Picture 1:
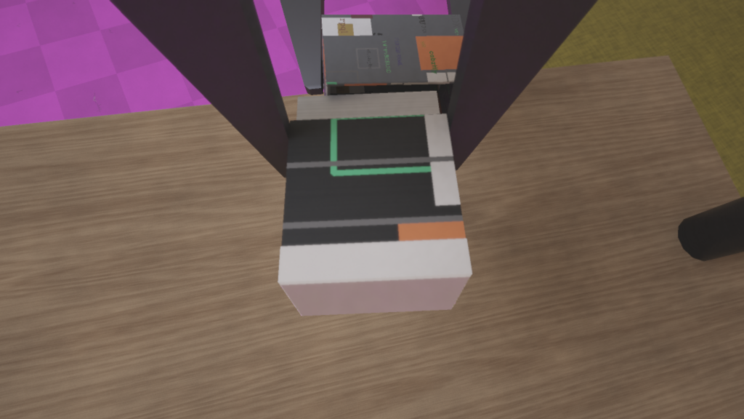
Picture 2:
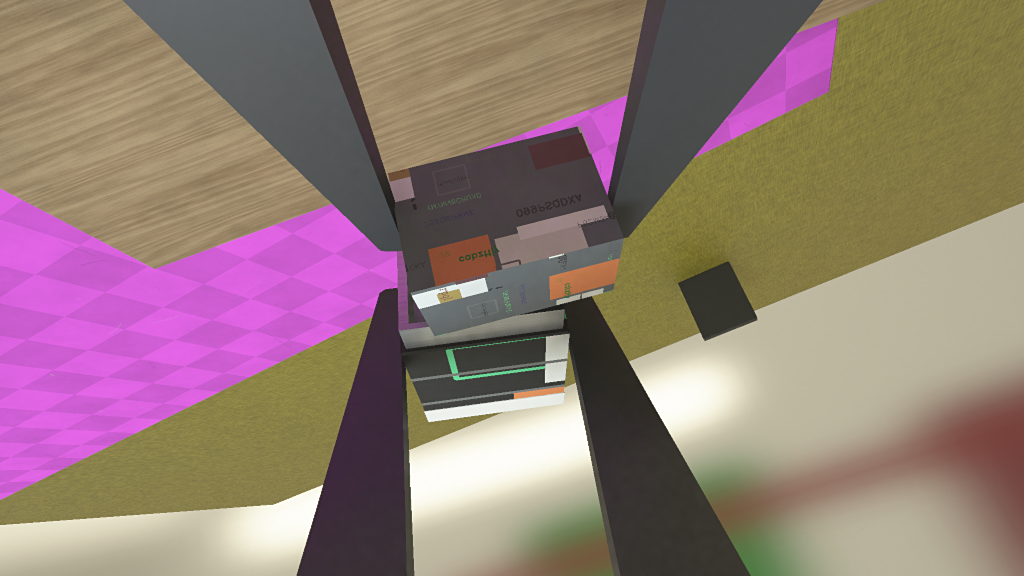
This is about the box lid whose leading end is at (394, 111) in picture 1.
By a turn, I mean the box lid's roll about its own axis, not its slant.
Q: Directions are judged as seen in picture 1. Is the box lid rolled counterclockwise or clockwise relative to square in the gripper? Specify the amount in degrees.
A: 10.9° clockwise
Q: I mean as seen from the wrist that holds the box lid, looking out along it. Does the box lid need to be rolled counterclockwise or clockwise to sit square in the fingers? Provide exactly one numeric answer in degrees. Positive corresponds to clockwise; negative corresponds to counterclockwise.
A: 10.9
